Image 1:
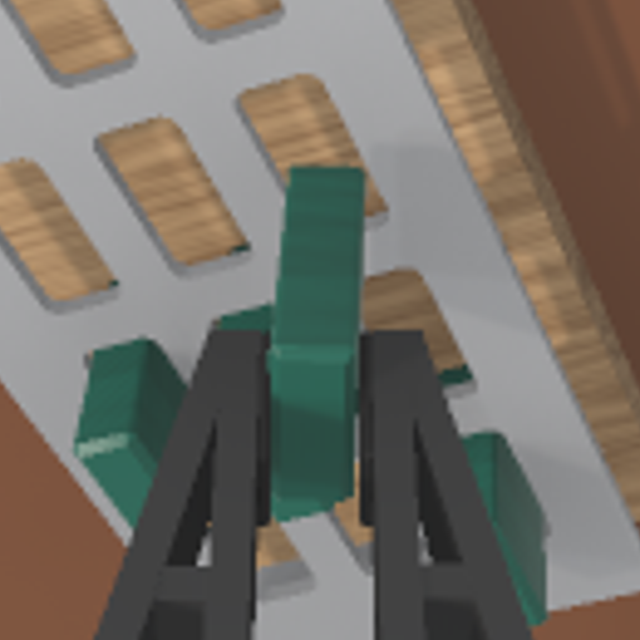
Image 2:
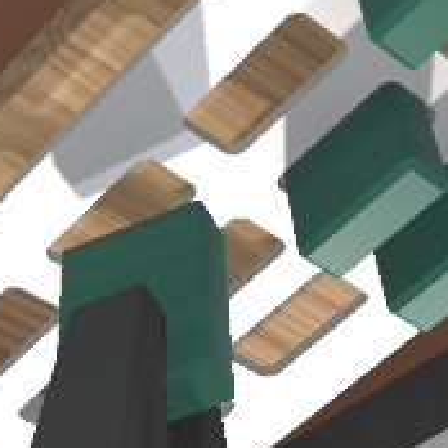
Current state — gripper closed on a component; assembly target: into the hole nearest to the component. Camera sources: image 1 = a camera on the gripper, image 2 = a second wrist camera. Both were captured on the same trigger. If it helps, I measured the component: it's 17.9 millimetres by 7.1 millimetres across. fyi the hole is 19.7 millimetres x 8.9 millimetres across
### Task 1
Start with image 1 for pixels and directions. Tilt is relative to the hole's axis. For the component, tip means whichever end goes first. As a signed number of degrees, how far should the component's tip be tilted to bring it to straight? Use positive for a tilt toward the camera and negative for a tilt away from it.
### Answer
+2°
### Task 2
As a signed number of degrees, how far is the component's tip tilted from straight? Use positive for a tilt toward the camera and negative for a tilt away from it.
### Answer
-2°
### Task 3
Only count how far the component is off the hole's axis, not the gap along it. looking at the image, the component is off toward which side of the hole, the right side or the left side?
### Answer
the right side
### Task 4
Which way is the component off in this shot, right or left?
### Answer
It's off to the right.
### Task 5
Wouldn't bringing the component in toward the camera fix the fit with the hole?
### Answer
Yes
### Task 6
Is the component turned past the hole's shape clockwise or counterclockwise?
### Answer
clockwise
